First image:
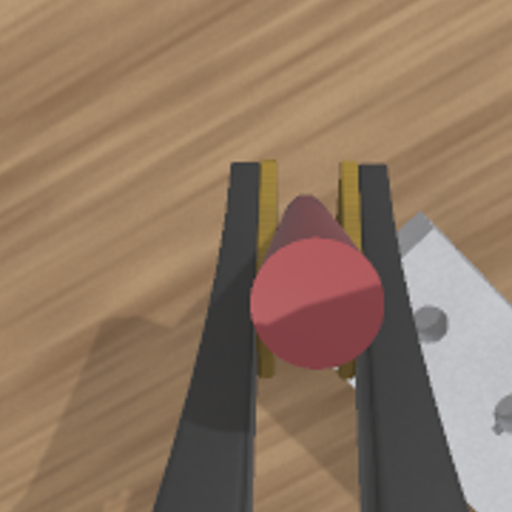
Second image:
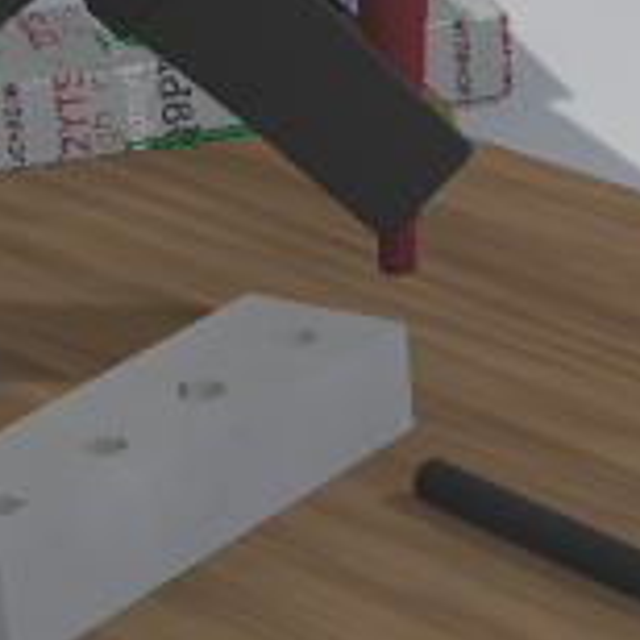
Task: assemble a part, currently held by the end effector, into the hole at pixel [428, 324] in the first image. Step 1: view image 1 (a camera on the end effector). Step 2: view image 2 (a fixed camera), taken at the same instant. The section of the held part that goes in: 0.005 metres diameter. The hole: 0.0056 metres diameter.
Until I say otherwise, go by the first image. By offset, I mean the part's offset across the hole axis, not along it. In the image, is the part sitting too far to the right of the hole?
No
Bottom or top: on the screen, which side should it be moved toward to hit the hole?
bottom
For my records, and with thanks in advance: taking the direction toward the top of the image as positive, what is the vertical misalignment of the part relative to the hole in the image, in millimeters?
+16 mm
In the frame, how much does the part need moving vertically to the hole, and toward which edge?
16 mm, toward the bottom edge
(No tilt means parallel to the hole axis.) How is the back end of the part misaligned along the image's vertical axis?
Tilted up
